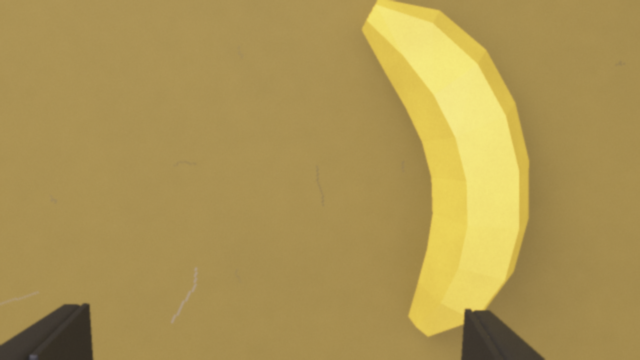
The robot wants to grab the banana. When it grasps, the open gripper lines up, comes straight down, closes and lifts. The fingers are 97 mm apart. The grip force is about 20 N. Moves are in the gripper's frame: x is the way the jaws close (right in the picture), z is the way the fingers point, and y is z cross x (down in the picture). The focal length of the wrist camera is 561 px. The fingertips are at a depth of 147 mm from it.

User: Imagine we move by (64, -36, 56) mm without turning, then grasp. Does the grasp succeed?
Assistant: Yes.

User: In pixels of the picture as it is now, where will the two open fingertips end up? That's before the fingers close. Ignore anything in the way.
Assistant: (334, 164) and (611, 168)

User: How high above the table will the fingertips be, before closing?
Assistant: 7 mm
